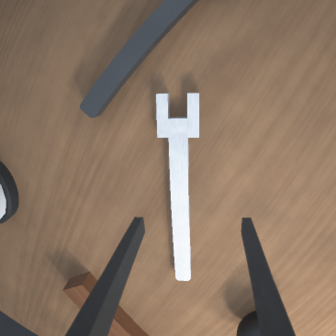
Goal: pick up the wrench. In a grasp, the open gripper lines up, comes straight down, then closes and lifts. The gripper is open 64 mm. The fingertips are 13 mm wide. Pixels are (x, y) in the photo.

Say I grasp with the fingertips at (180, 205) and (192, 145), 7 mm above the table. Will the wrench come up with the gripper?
No
